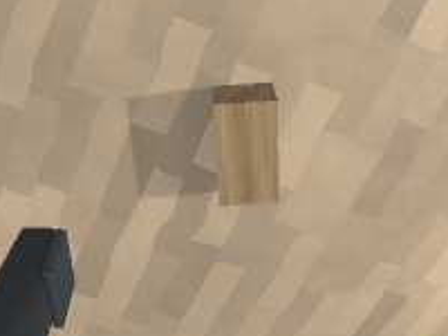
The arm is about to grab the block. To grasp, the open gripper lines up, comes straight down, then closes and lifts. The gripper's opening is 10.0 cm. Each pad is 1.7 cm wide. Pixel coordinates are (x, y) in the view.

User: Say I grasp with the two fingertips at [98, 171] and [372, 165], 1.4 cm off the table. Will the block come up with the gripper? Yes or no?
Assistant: Yes
